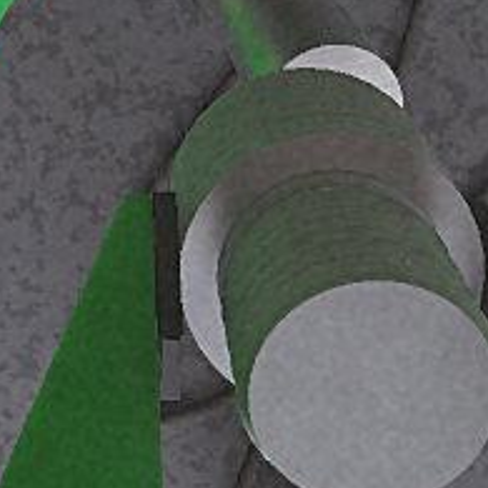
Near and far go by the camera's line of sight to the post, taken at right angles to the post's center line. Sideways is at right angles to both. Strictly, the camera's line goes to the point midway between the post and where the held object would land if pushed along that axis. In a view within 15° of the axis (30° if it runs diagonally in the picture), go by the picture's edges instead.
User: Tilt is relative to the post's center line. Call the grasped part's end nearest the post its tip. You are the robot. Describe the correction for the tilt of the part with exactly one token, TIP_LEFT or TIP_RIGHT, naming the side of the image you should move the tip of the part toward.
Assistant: TIP_LEFT
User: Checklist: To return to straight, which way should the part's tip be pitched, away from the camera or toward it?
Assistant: The tip should be pitched 5.5° toward the camera.
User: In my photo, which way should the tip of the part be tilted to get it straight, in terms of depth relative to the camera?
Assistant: Toward the camera
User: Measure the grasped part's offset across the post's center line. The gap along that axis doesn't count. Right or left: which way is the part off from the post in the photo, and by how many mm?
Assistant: Left, 7.2 mm
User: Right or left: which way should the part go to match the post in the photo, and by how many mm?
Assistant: Right, 7.2 mm
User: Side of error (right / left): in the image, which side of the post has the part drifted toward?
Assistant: Left
